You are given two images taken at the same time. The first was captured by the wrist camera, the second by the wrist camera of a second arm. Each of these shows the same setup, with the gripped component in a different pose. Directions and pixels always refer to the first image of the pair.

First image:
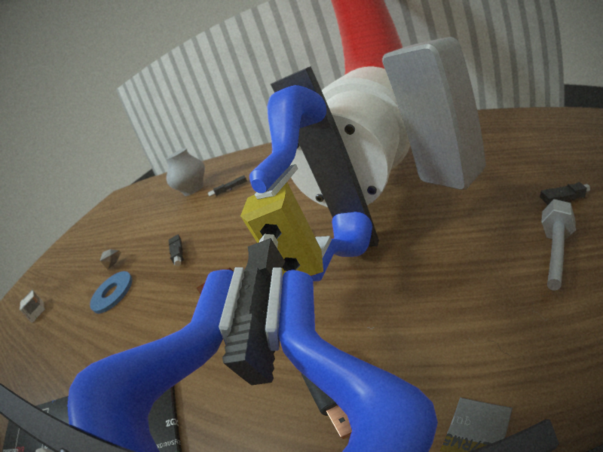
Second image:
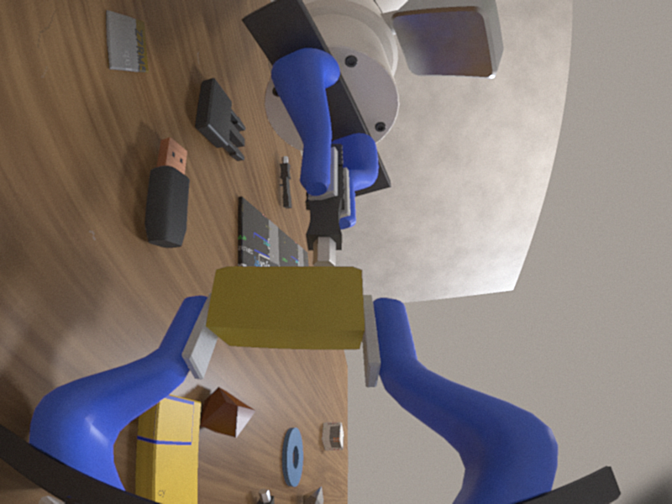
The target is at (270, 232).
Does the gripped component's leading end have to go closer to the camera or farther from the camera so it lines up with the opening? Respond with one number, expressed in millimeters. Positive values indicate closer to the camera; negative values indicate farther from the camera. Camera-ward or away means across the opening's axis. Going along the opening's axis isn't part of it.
+0.3

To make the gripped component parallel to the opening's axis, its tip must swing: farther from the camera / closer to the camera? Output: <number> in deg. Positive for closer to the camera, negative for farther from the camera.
0

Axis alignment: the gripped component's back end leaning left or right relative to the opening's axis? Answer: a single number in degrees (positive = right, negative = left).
0

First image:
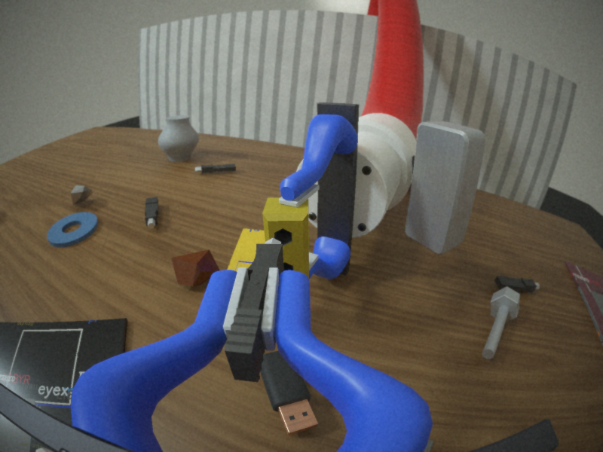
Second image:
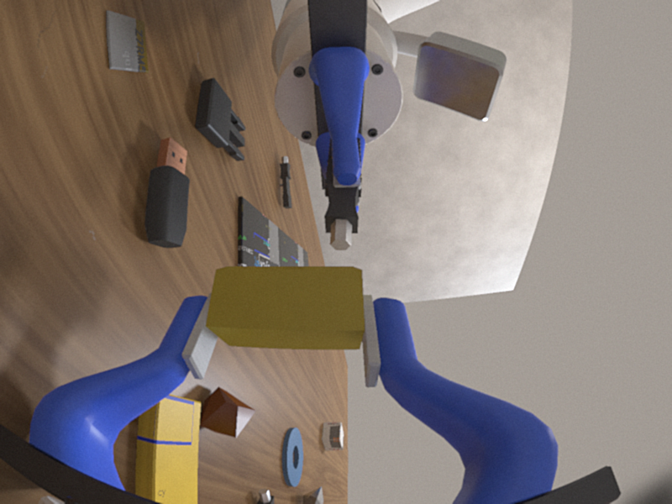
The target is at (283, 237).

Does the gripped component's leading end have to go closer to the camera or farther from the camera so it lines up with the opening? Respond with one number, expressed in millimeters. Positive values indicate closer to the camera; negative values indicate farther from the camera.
-3.6

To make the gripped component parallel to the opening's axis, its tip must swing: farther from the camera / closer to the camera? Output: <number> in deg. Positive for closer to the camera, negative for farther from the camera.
+2

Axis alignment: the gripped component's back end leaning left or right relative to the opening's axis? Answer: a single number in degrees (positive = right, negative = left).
-2

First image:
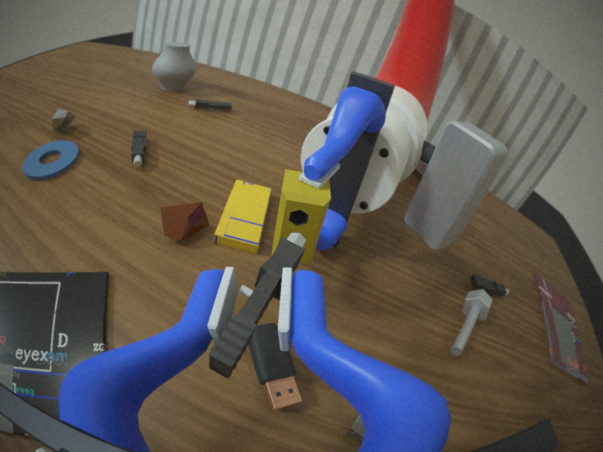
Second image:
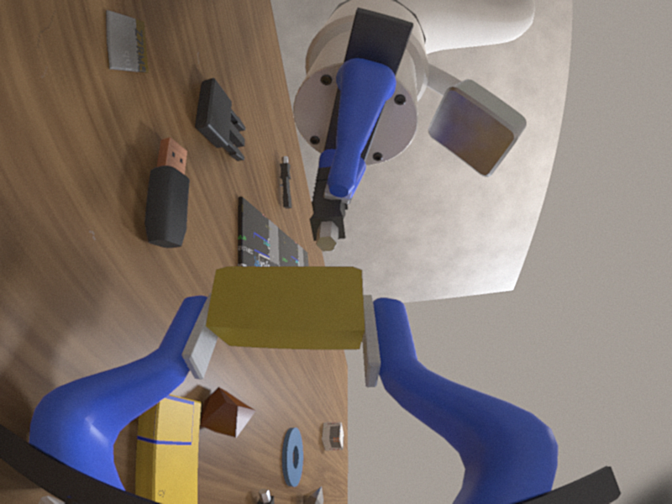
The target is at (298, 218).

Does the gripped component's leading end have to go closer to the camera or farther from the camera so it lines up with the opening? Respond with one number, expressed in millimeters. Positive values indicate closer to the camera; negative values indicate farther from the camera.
-0.4

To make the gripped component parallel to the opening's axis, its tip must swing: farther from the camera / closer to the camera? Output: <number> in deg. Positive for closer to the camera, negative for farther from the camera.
+4

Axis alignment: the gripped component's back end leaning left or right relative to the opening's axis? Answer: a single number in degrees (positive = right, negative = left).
-19

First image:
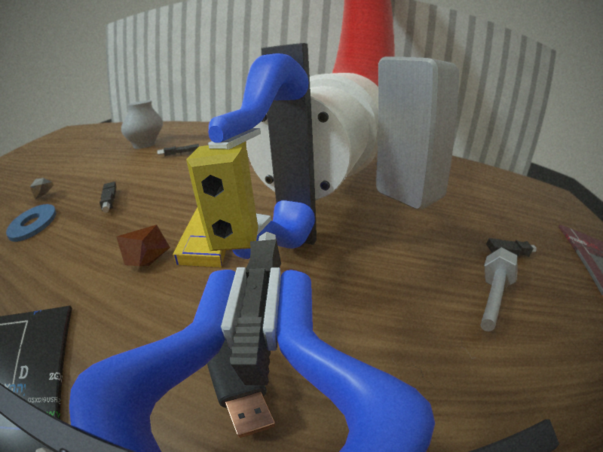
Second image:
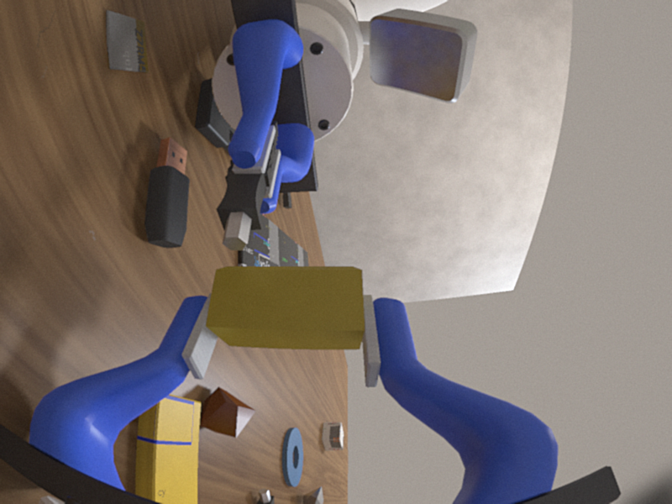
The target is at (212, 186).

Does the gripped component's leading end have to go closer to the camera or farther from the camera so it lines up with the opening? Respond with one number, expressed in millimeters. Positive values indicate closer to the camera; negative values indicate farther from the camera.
+12.0

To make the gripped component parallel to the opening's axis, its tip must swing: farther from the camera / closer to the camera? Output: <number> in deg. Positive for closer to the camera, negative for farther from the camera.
-3

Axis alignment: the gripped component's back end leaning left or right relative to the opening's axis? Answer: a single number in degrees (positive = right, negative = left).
-2

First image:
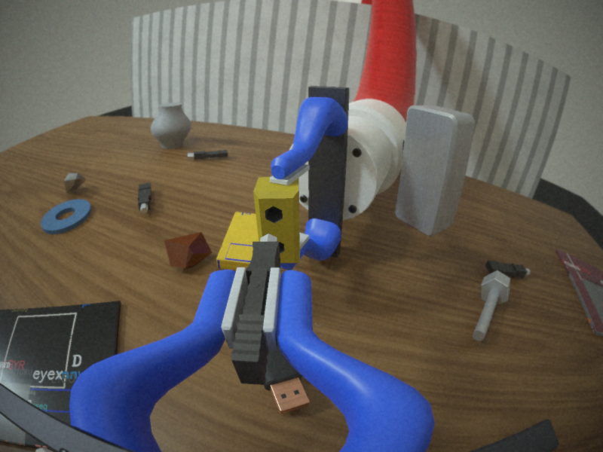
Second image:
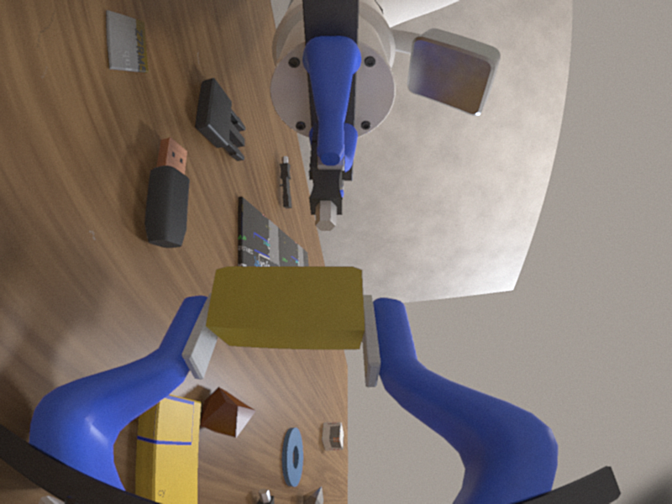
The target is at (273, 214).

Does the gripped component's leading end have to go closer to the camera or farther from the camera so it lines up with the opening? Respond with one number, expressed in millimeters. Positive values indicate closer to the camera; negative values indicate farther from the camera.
0.0

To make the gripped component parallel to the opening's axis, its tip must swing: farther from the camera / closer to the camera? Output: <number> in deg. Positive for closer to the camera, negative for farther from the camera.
0

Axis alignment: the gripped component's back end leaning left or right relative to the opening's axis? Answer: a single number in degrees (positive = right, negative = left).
0

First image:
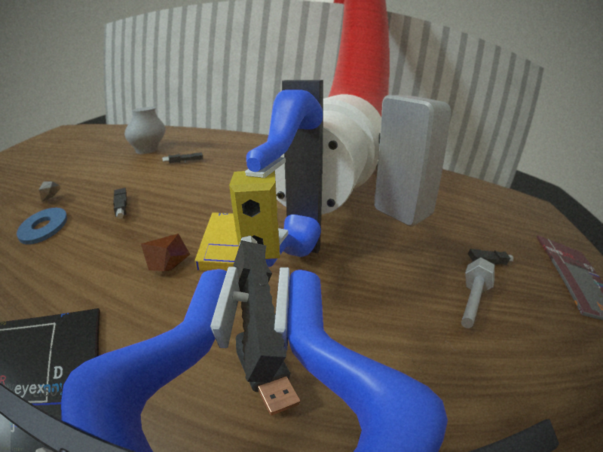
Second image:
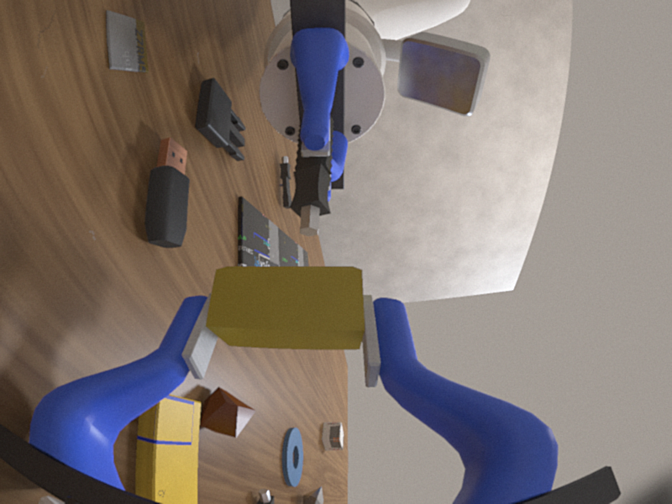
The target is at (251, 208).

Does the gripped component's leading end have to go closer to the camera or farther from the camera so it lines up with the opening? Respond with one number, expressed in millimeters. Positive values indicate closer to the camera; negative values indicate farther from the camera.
+4.6

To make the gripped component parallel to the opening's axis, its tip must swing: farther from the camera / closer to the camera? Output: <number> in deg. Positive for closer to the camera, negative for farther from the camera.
+2

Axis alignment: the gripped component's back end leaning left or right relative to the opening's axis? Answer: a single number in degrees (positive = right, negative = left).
+7
